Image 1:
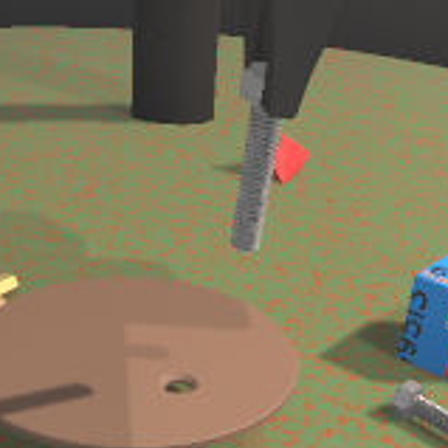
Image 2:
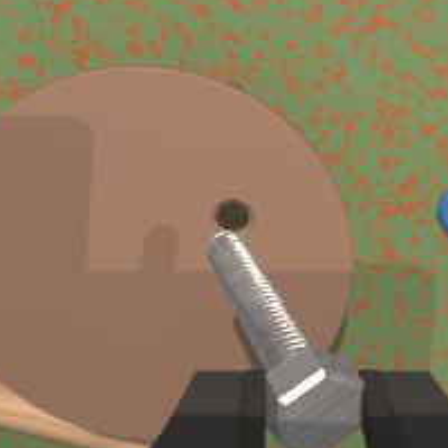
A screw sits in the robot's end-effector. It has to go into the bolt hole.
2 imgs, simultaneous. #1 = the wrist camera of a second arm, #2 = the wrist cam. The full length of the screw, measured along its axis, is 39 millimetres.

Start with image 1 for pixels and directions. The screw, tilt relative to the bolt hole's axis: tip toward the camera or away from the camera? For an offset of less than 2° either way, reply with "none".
Away
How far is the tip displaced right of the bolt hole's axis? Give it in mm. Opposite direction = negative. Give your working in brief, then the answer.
Tip at (244, 243), bolt hole at (178, 383)
Gap along the axis ≈ 33.8 mm
Pushed straight in, it lands at (231, 384)
Its miss has a component of 53.0 px right
Scale that way ≈ 4.5 px/mm
Offset = 53.0 / 4.5 = 11.8 mm
Final answer: 11.8
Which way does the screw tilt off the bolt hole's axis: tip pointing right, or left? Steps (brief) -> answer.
Tip at (244, 243)
20 mm back along its center line: (258, 162)
If it were straight, that would be at (252, 149)
The difference has a component of 5.8 px right
At about 5.36 px/mm, that's 5.8 / 5.36 = 1.1 mm
Its rear end leans asin(1.1 / 20) = 3° that way, so its tip points left
Final answer: Left
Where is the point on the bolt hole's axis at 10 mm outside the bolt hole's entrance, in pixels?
(180, 343)
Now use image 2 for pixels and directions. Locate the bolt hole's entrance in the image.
(232, 220)
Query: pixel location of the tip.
(225, 247)
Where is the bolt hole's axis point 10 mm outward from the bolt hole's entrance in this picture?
(230, 244)
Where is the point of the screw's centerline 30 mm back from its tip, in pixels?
(293, 365)
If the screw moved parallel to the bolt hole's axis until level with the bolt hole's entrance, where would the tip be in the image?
(234, 162)
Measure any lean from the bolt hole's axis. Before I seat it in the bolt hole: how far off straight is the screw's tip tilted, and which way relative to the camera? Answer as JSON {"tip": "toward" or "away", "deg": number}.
{"tip": "away", "deg": 2}
